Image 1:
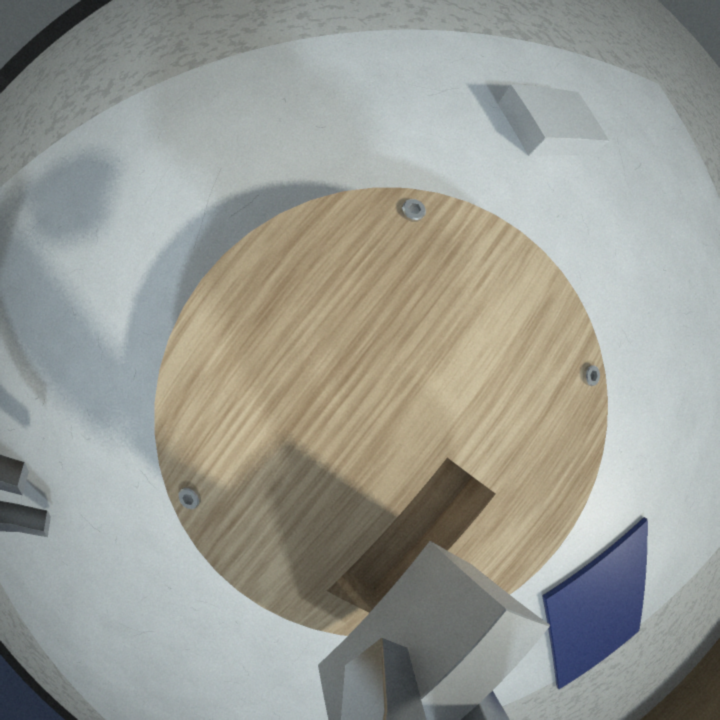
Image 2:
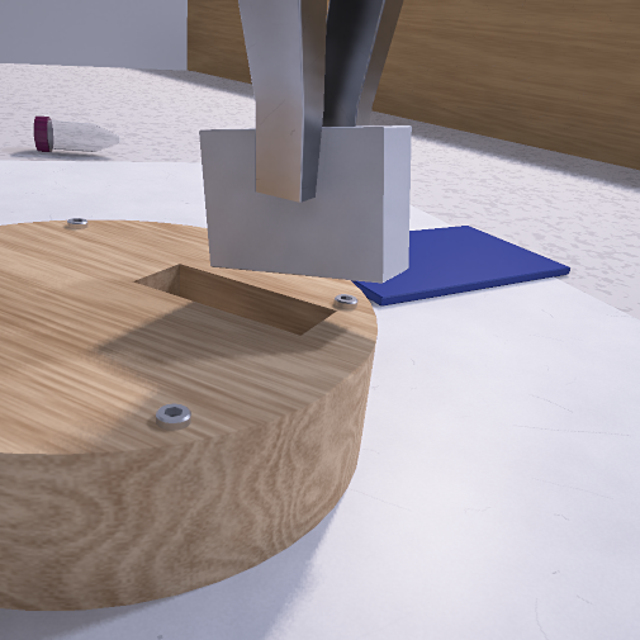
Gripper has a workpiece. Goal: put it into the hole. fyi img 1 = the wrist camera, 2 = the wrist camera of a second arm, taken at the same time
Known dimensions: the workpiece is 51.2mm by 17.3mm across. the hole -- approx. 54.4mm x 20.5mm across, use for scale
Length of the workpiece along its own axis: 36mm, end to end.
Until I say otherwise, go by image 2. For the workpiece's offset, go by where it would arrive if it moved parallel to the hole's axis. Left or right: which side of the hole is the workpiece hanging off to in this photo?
right
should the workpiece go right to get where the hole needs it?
no
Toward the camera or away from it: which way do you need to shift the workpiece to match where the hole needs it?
Away
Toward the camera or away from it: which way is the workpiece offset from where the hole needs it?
Toward
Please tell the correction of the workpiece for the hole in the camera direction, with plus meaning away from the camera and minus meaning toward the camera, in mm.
+3.2 mm
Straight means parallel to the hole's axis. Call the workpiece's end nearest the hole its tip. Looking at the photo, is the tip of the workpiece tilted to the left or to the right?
To the right.
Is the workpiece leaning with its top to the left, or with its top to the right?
Top to the left
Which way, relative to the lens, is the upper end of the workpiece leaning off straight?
Away from the lens
